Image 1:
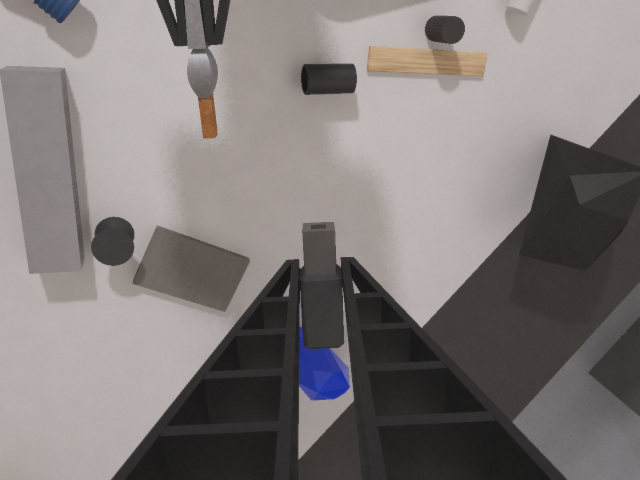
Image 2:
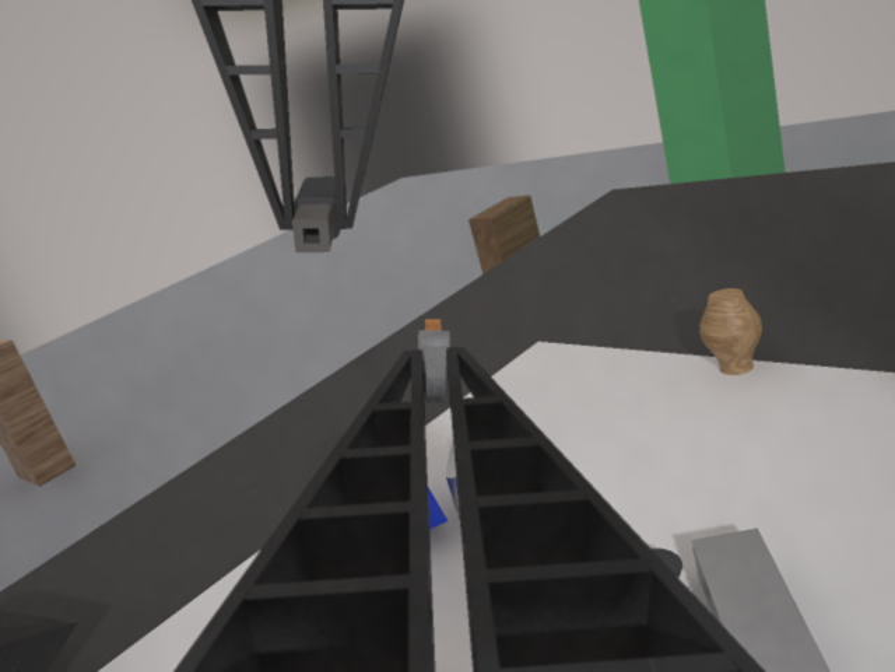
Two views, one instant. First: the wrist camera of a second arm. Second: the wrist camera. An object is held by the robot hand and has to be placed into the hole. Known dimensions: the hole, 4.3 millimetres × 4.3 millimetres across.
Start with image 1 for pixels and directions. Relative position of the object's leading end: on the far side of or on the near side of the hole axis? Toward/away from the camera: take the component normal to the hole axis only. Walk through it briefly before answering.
Image 1: leading end at [210, 136], hole at [318, 226]
Image 2: leading end at [432, 326], hole at [311, 236]
Let g be the gap along the axis, d the offset away from image 1's camera, and s the offset to the right in image 1
s ≈ -29.4 mm
In image 1 it looks 28.3 mm out along the axis: 0.96 g + 0.27 d + 0.03 s = 28.3
In image 2 it looks 11.4 mm out along the axis: 0.36 g + 0.83 d + 0.42 s = 11.4
Solving: g = 25.5 mm, d = 17.6 mm
Answer: Far side
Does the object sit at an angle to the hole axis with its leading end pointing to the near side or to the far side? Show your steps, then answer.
If it were straight, the object would be seen about 84° from end-on
It's seen about 75° from end-on
Its rear end leans 84 - 75 = 9° to the near side, so its leading end points to the far side
Answer: Far side
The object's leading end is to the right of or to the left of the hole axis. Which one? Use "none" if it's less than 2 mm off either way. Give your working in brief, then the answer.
Leading end at [210, 136], hole at [318, 226]
Gap along the axis ≈ 25.2 mm
Pushed straight in, it lands at [218, 218]
Its miss has a component of 98.7 px left
Scale that way ≈ 3.35 px/mm
Offset = 98.7 / 3.35 = 29.5 mm
Answer: Left
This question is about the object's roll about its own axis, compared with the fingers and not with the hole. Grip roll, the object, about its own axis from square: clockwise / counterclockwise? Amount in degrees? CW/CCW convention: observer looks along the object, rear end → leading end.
Clockwise, 5°
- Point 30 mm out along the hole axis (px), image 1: [313, 120]
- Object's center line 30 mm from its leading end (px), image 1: [197, 30]
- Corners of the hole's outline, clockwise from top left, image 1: [311, 224], [325, 224], [326, 228], [311, 229]
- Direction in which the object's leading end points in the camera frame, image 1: [0.03, 0.89, 0.45]
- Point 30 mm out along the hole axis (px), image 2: [297, 280]
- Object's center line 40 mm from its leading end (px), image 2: [435, 386]
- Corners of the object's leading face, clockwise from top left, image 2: [424, 318], [440, 319], [440, 333], [424, 333]
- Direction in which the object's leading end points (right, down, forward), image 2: [-0.03, -0.31, 0.95]
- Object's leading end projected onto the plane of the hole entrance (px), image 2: [429, 285]
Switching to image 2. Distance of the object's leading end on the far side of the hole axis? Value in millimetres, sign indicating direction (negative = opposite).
10.0
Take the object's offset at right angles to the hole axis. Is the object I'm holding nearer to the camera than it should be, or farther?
It's farther than it should be.
